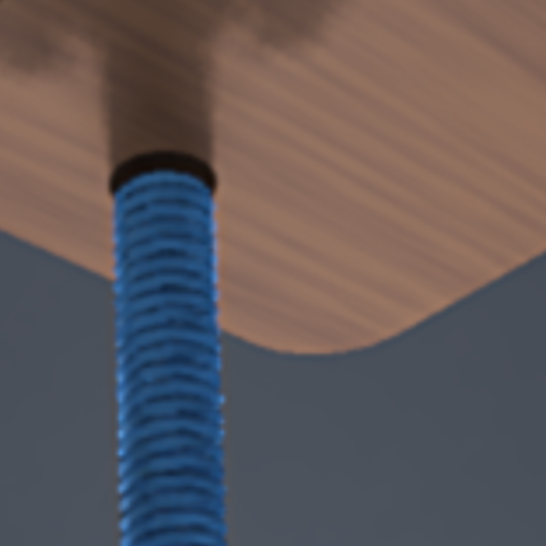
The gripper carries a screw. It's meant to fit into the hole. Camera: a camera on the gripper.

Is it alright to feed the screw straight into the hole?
Yes. It's lined up and straight, so guide it straight in.

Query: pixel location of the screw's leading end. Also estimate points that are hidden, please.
(163, 200)

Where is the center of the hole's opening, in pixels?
(162, 184)

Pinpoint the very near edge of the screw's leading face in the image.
(162, 170)

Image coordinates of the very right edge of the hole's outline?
(218, 182)

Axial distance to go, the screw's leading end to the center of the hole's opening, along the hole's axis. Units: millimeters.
1.5 mm

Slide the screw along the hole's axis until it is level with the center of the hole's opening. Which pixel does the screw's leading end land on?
(162, 184)
